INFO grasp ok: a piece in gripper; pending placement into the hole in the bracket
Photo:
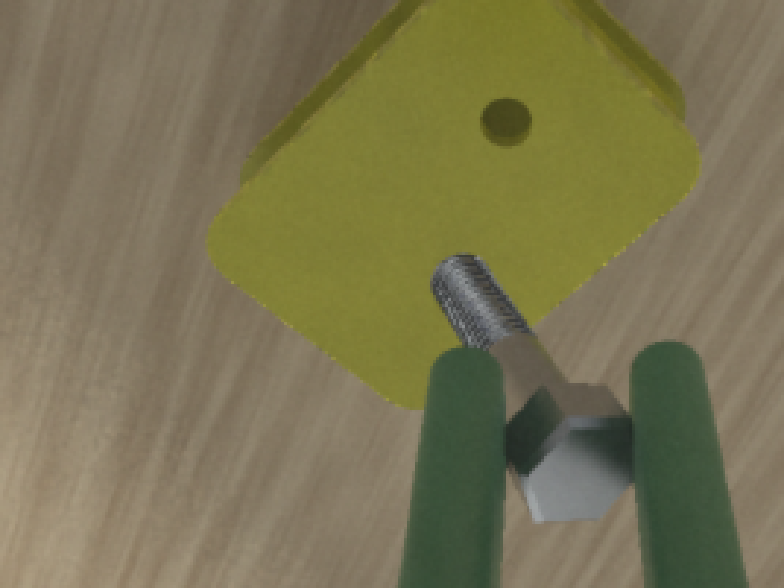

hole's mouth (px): (506, 123)
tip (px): (459, 279)
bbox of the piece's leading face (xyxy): [429, 252, 487, 305]
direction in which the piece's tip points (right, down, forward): [-0.38, -0.43, 0.82]
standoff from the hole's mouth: 30.9 mm
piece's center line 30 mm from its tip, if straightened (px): (431, 485)
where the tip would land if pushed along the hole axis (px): (476, 147)
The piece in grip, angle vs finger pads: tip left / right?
left
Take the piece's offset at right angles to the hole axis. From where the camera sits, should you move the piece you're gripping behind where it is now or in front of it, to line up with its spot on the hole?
In front
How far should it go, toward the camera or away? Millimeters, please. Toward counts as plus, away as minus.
+3.6 mm
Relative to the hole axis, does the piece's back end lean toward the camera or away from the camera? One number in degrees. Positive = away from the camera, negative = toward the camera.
-3
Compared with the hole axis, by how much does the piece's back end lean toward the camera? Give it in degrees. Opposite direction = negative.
3
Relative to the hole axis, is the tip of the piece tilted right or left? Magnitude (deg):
left, 21 deg
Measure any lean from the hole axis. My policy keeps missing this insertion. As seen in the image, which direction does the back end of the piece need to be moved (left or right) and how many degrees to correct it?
Left, 21 degrees
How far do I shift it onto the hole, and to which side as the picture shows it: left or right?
3.2 mm to the right
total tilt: 21 deg
